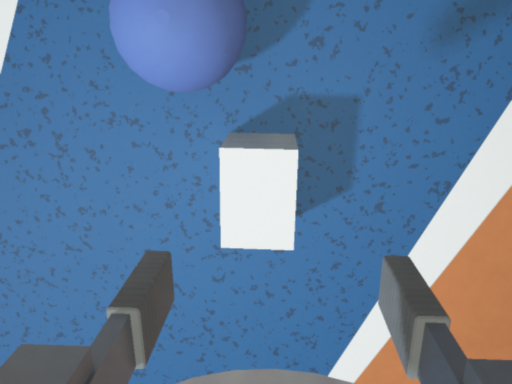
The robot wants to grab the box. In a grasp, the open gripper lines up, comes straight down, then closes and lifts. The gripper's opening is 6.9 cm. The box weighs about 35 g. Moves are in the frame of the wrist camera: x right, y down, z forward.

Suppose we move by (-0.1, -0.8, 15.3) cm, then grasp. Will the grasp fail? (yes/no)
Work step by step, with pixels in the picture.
Open fingertips: (214, 220) and (311, 221)
Their height above the table: 0.9 cm
Way in: clear.
The fingers overlap it by 4.1 cm from their tips.
Width at the pads: 4.4 cm
Once gripped, the pads press on it head-on.
Weight: about 35 g
Center of mass: (259, 188), 2.9 cm horizontally from the middle of where it's gripped
The pads can hold that.
Answer: no

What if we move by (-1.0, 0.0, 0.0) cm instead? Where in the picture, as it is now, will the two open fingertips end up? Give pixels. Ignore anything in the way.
(144, 276) and (350, 281)

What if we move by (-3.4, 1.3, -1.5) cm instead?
(50, 331) and (280, 338)
